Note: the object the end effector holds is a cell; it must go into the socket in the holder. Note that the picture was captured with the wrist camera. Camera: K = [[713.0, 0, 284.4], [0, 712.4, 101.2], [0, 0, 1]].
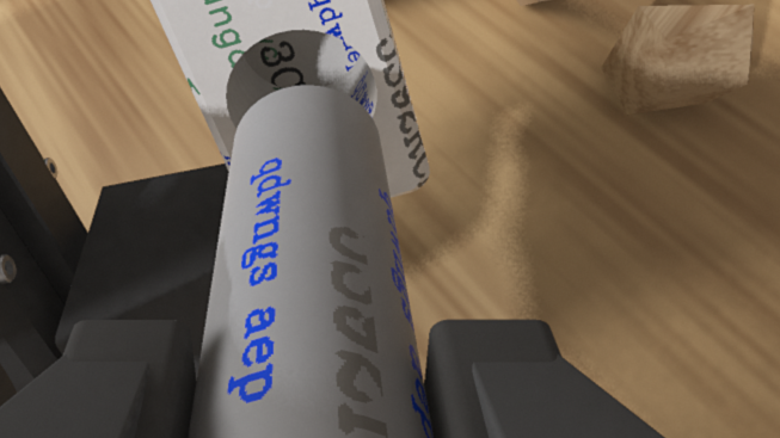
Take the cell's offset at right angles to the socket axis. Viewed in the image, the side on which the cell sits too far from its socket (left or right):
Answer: Right

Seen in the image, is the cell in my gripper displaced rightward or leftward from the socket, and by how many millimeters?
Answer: Rightward, 0.9 mm

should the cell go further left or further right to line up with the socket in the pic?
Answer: further left

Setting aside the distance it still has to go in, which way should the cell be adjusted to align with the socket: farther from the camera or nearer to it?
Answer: Nearer

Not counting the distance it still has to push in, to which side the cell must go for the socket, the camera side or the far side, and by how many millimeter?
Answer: To the camera side, 2.1 mm.

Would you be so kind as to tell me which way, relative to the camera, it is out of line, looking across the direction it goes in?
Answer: Away from the camera
